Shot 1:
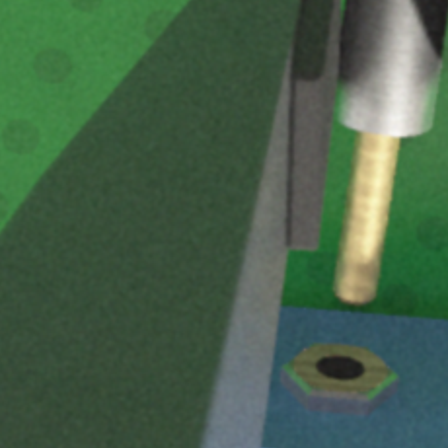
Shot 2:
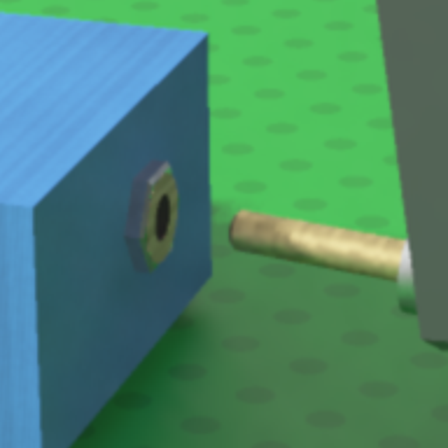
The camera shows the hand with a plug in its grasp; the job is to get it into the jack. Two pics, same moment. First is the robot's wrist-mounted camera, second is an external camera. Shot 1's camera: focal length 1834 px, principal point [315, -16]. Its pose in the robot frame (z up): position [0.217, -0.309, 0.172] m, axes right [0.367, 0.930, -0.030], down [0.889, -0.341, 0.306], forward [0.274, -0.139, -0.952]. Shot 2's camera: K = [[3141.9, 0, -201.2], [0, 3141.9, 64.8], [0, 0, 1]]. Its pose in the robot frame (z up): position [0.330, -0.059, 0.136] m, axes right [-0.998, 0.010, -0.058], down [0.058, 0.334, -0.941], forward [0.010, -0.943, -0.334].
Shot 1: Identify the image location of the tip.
[353, 297]
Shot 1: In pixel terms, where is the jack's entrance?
[340, 367]
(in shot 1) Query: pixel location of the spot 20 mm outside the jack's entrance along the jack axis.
[358, 174]
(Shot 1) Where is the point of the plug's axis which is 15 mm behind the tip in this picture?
[375, 148]
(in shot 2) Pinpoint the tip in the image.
[233, 229]
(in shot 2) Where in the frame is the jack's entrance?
[162, 217]
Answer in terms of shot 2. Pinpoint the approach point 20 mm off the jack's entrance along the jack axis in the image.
[362, 242]
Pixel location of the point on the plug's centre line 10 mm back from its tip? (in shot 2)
[332, 248]
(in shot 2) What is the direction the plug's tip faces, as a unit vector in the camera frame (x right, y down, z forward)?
[-0.88, -0.16, 0.45]
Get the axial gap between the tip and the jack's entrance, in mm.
7.5
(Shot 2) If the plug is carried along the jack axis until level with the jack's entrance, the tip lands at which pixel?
[160, 220]
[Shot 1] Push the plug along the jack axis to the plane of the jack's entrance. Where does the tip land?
[347, 368]
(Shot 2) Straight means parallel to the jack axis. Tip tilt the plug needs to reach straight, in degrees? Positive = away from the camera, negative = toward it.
-2°
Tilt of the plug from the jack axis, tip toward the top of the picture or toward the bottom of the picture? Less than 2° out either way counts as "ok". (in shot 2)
Up
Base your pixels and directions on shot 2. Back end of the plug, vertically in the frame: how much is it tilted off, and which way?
4°, down
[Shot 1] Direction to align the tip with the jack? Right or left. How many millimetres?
0.6 mm left
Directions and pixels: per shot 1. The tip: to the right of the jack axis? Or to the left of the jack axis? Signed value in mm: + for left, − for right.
-0.6
